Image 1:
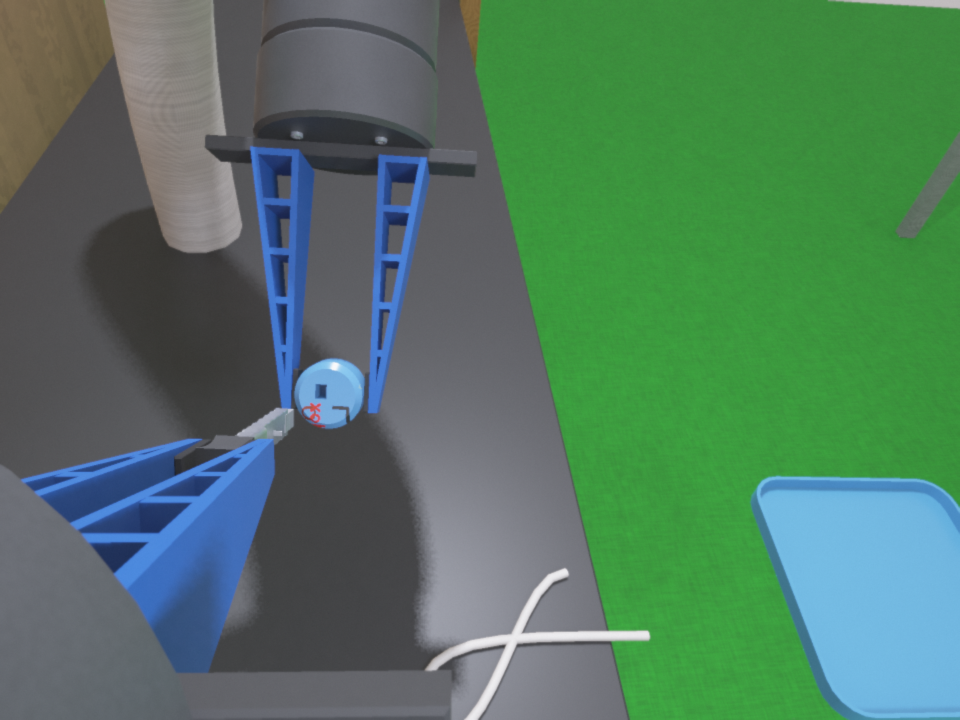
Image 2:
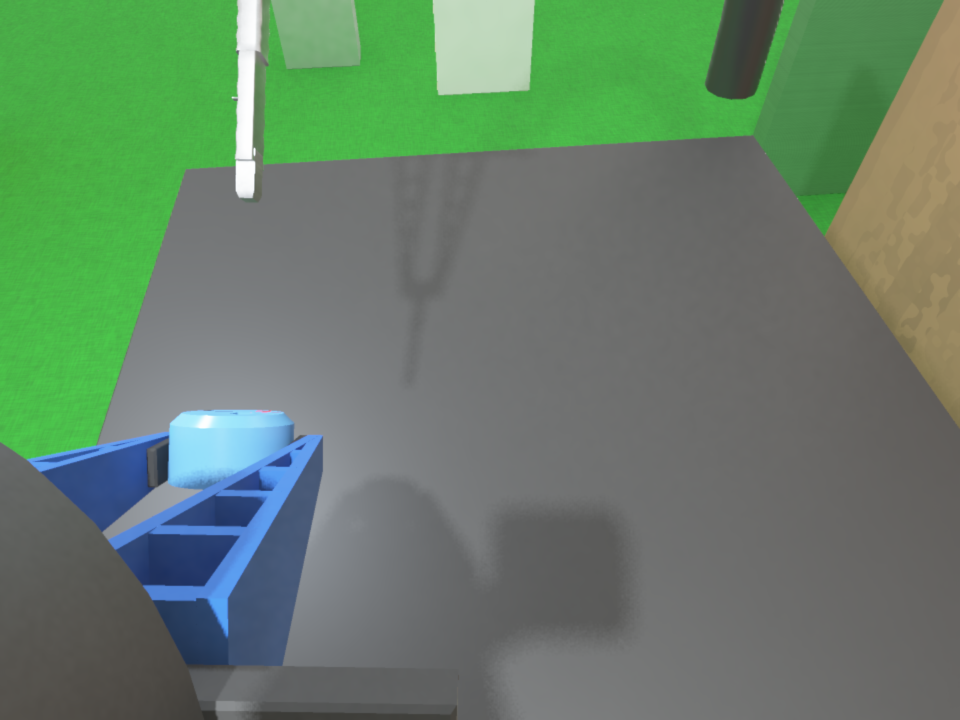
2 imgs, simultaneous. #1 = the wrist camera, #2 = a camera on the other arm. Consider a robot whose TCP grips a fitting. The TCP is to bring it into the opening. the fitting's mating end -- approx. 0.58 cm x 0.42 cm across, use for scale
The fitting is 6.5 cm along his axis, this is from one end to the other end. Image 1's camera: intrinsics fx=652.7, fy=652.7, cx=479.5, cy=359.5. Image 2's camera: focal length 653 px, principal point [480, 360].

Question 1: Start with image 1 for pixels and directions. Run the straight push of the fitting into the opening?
Yes. It's lined up and straight, so slide it straight in.
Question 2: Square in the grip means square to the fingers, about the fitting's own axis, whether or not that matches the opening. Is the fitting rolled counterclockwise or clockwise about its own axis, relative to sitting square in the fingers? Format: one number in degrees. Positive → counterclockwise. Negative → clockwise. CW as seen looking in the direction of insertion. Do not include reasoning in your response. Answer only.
-3
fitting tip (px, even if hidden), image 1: [288, 416]
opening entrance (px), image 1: [320, 391]
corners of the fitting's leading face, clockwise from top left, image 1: [283, 410], [293, 410], [292, 423], [283, 422]
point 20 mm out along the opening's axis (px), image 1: [309, 400]
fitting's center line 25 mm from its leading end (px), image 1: [266, 433]
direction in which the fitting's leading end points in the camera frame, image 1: [-0.03, -0.11, 0.99]
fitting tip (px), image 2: [248, 200]
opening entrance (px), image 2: [242, 413]
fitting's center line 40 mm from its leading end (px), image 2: [253, 34]
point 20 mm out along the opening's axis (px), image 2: [245, 329]
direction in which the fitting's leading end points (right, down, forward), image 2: [-0.02, 1.00, -0.02]
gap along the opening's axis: 51.0 mm
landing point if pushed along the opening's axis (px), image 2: [242, 413]
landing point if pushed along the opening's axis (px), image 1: [320, 391]
